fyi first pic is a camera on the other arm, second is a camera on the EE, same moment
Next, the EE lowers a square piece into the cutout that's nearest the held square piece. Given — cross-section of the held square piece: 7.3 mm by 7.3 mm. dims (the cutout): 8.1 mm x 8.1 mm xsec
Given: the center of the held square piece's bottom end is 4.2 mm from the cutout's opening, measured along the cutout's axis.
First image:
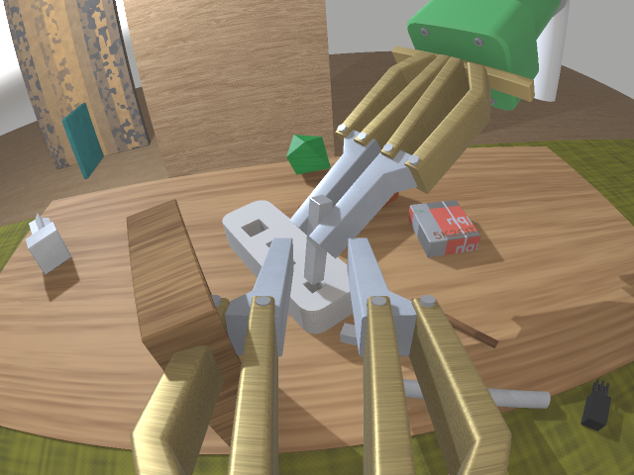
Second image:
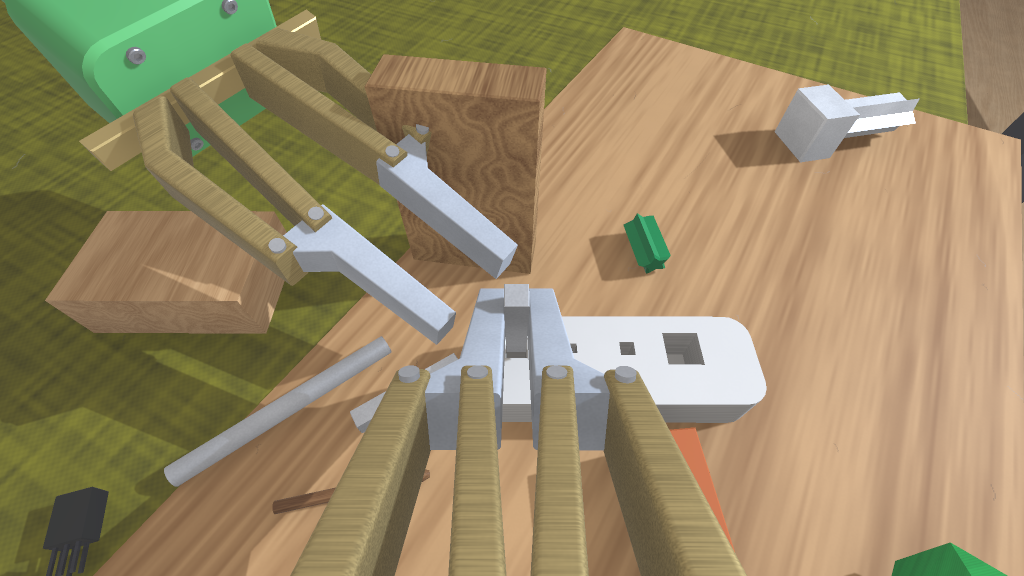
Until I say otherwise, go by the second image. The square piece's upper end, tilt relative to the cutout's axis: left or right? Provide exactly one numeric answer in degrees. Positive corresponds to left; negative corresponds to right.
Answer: 0

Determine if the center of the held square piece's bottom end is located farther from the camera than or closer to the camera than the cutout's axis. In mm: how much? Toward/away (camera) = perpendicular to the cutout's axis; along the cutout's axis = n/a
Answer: 0 mm

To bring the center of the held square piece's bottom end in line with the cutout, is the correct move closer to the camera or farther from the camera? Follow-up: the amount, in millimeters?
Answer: 0 mm

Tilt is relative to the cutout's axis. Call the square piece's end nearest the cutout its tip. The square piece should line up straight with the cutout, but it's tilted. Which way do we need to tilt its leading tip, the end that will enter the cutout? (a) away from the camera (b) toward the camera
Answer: b

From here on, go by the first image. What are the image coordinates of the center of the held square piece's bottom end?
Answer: (313, 279)

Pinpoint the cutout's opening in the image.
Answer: (314, 284)

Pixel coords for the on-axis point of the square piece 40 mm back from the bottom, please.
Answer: (320, 211)

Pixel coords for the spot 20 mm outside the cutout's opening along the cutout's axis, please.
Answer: (311, 256)

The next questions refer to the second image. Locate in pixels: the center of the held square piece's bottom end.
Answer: (516, 342)

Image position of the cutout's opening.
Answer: (516, 348)

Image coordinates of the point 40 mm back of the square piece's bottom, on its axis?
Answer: (516, 302)

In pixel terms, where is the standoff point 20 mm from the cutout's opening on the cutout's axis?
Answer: (516, 321)

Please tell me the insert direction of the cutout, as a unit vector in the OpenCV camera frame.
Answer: [0.00, 0.57, 0.82]

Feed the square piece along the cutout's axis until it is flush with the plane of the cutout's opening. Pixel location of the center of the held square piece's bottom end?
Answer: (516, 348)

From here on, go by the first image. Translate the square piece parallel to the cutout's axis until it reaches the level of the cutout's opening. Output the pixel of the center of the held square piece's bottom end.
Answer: (314, 284)

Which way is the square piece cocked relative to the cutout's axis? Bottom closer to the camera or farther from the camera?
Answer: closer
